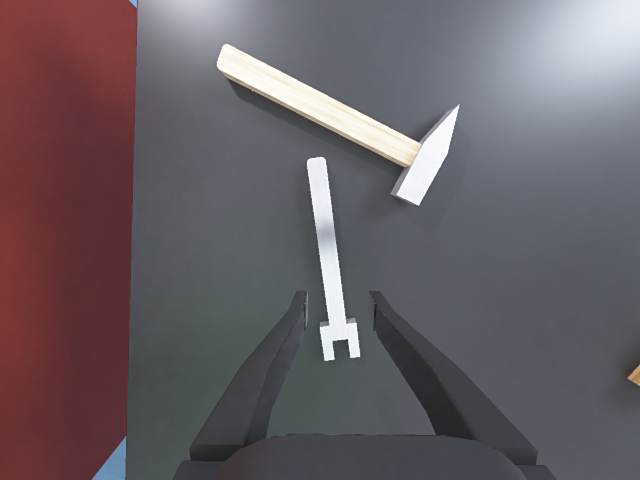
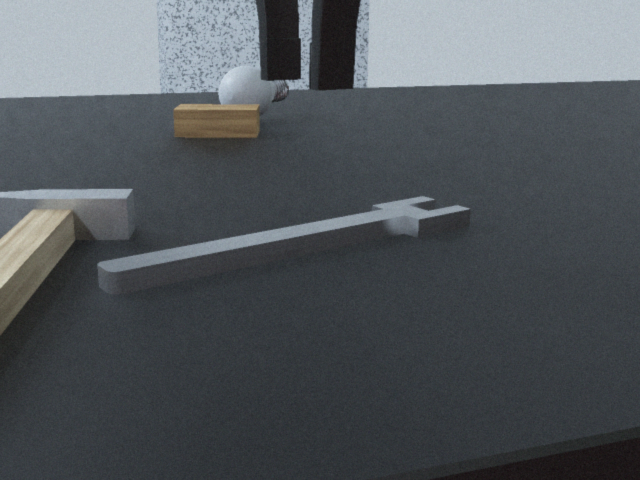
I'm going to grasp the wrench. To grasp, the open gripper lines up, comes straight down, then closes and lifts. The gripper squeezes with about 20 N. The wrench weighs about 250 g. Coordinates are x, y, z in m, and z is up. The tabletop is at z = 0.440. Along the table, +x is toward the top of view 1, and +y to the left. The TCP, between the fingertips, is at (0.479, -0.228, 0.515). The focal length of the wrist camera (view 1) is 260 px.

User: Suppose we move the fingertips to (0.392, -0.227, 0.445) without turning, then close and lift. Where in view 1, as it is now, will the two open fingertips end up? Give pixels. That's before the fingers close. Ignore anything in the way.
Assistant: (311, 353) and (352, 354)

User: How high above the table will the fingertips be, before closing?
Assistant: 0.005 m

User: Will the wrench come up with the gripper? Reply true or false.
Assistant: false
